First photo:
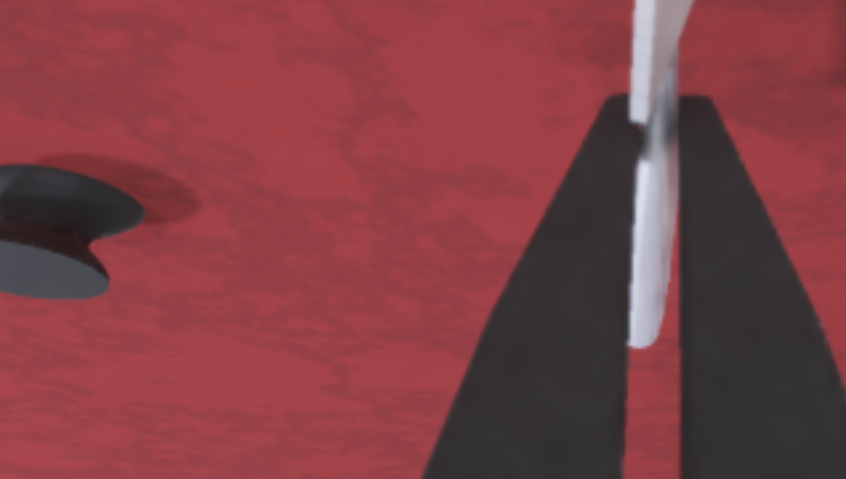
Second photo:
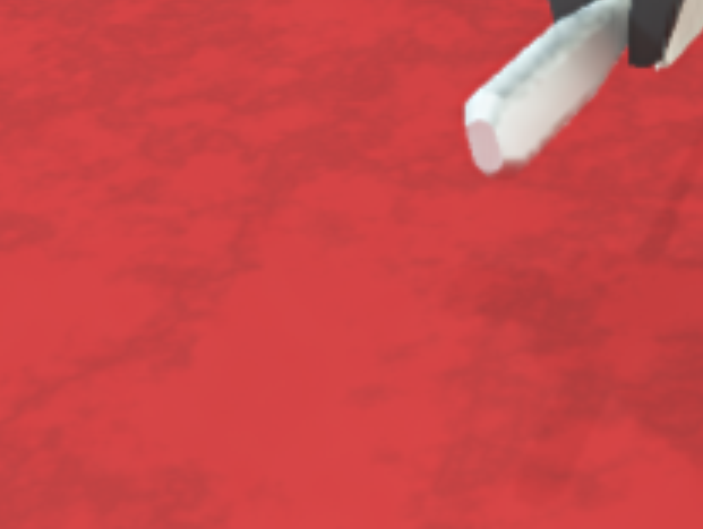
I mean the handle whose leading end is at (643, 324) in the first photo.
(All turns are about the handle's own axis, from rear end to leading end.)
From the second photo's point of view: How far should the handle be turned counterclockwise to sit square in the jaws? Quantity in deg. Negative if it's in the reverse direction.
-15
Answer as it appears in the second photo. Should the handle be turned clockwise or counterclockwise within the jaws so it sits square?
Clockwise
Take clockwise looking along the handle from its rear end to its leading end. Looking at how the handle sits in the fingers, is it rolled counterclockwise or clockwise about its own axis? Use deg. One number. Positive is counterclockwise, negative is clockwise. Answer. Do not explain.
-15
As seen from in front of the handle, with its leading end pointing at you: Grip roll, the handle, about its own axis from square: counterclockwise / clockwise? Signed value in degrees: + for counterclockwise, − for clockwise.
15
